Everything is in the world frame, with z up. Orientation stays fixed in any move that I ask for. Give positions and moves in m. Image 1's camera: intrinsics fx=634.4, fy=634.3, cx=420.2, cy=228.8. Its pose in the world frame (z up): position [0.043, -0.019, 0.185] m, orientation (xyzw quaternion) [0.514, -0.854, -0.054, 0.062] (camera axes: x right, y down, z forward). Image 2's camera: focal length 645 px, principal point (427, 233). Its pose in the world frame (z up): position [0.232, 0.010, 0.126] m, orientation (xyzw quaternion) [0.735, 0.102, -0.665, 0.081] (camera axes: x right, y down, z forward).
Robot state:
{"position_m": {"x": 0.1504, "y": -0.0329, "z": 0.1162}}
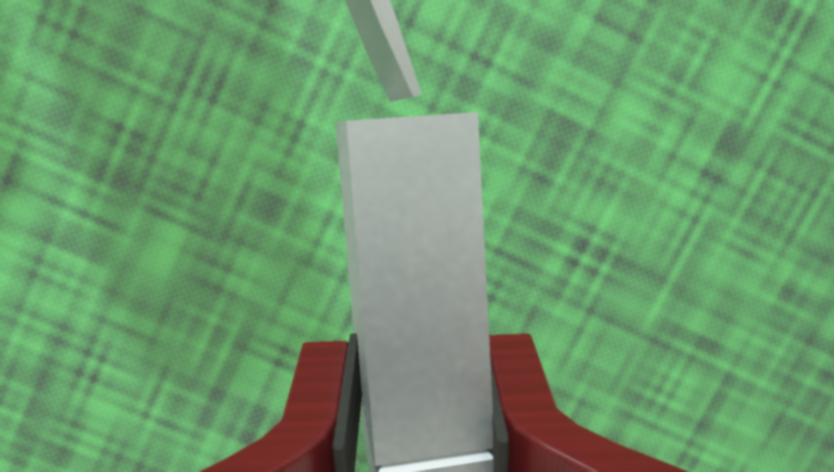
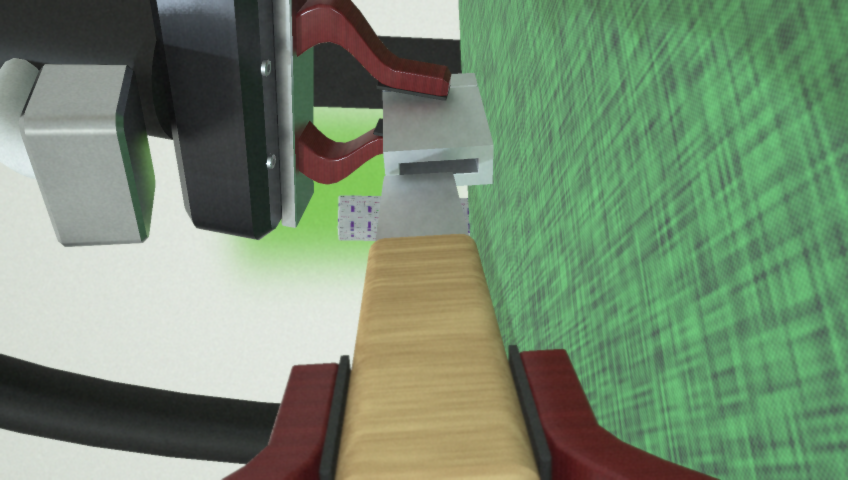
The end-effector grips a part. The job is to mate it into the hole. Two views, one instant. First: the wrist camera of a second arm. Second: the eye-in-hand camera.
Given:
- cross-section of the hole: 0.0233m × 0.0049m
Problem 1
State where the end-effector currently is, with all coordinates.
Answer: {"x": 0.1504, "y": -0.0329, "z": 0.1162}

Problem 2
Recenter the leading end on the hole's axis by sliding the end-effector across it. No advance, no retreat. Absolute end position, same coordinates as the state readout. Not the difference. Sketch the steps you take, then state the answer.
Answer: Now at {"x": 0.1504, "y": -0.0329, "z": 0.1162}
Move by {"x": 0.0006, "y": 0.0011, "z": -0.0061}
x: 0.1504 + 0.0006 = 0.1510
y: -0.0329 + 0.0011 = -0.0318
z: 0.1162 - 0.0061 = 0.1101
=> {"x": 0.1510, "y": -0.0318, "z": 0.1101}
